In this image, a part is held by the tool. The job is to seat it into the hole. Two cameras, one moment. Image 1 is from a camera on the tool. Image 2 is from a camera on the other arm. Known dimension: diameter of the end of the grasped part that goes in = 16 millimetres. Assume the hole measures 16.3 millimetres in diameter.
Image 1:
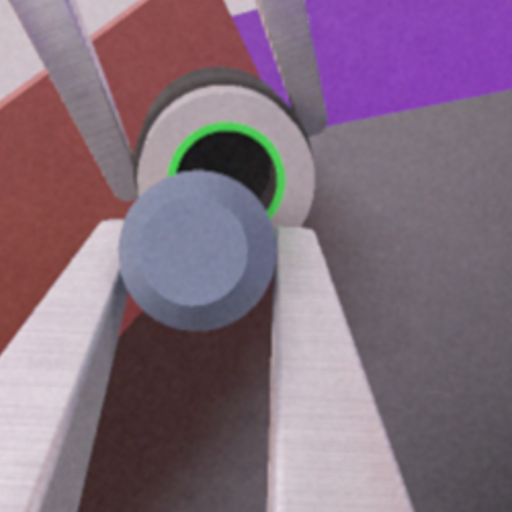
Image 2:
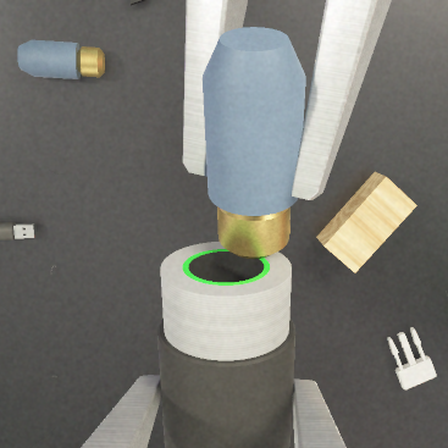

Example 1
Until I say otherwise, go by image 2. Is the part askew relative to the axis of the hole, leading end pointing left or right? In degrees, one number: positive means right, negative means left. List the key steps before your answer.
Leading end at (253, 244)
30 mm back along its center line: (254, 120)
If it were straight, that would be at (255, 109)
The difference has a component of 2.2 px left
At about 4.96 px/mm, that's 2.2 / 4.96 = 0.4 mm
Its back end leans asin(0.4 / 30) = 1° that way, so its leading end points right
Final answer: 1
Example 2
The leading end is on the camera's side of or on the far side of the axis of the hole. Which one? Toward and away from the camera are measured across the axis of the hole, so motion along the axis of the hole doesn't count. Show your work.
Leading end at (253, 244), hole at (226, 266)
Gap along the axis ≈ 1.4 mm
Pushed straight in, it lands at (253, 249)
Its miss has a component of 16.6 px away from the camera
Scale that way ≈ 1.83 px/mm
Offset = 16.6 / 1.83 = 9.1 mm
Final answer: Far side
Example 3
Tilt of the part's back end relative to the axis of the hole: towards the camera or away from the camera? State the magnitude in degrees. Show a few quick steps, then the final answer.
If it were straight, the part would be seen about 67° from end-on
It's seen about 54° from end-on
Its back end leans 67 - 54 = 13° towards the camera, so its leading end points away from the camera
Final answer: Towards, 13°
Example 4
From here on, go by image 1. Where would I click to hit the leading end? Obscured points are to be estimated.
(212, 248)
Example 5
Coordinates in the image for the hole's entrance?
(226, 180)
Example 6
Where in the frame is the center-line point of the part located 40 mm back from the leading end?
(196, 250)
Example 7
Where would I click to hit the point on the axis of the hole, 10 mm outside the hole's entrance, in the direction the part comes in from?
(228, 191)
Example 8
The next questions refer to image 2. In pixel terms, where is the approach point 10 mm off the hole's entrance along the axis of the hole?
(226, 222)
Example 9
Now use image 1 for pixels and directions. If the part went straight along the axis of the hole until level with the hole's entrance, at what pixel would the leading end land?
(212, 247)
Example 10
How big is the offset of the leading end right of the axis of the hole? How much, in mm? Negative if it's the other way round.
-2.2
